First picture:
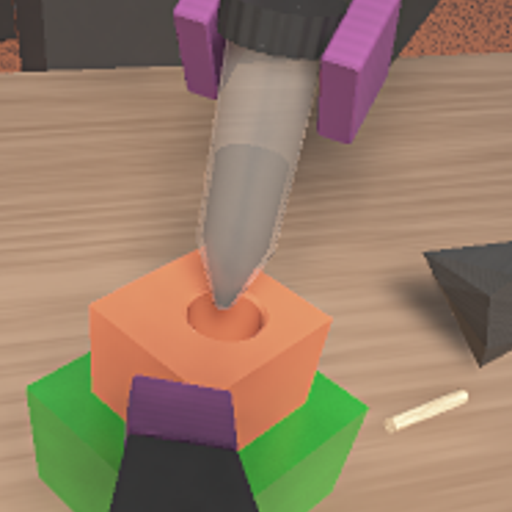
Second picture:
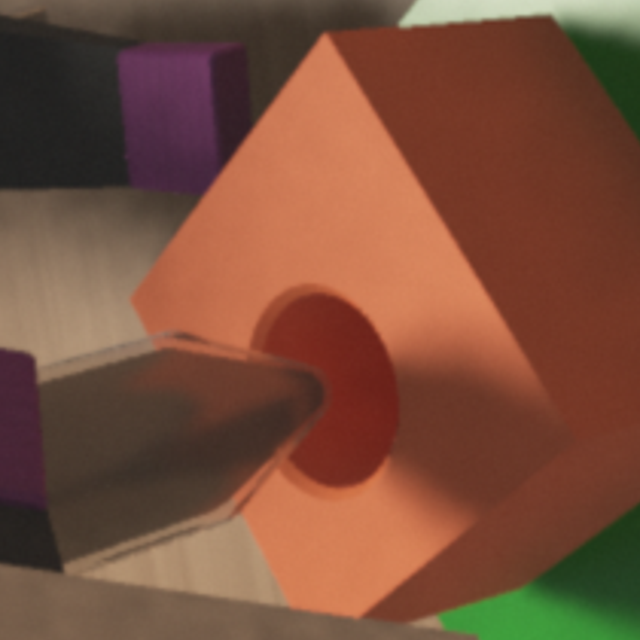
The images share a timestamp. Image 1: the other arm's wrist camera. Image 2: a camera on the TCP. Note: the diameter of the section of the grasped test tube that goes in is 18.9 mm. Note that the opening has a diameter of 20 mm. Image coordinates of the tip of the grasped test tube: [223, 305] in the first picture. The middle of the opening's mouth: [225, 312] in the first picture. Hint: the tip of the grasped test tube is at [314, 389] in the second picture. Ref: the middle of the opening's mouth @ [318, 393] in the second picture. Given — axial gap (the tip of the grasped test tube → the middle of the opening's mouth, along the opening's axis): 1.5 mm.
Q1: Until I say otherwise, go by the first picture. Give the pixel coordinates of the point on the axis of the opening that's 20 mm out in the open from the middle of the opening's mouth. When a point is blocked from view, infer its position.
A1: [237, 242]
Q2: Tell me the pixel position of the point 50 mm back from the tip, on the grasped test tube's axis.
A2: [267, 85]
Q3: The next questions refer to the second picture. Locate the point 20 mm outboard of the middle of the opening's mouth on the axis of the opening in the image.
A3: [159, 427]
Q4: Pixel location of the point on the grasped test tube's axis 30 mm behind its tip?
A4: [82, 463]
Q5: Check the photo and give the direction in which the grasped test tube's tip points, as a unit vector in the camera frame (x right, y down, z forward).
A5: [0.82, -0.26, 0.51]
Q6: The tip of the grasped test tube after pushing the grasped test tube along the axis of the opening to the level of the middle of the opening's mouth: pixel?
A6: [325, 387]
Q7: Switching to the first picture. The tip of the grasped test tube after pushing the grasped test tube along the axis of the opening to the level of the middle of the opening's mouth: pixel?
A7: [222, 309]
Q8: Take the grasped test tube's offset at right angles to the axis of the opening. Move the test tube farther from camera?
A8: No
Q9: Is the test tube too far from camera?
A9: Yes
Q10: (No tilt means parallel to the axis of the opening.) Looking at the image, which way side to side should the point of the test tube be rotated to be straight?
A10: Right
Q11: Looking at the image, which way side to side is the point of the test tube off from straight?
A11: Left
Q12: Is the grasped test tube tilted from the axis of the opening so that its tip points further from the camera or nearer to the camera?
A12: nearer
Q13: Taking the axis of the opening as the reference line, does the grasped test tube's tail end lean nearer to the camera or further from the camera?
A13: further
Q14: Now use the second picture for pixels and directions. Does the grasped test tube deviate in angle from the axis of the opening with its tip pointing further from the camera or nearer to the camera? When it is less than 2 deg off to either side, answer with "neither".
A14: further
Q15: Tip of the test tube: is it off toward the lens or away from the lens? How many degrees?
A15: Away from the lens, 3°
